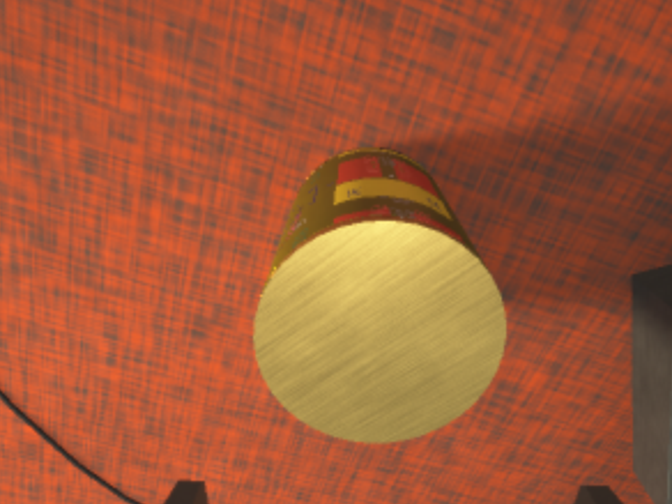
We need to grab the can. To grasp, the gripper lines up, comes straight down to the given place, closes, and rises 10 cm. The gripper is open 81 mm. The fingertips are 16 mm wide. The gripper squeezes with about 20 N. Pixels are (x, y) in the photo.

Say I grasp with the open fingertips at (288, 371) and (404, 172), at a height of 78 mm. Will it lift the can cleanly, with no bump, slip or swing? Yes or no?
Yes
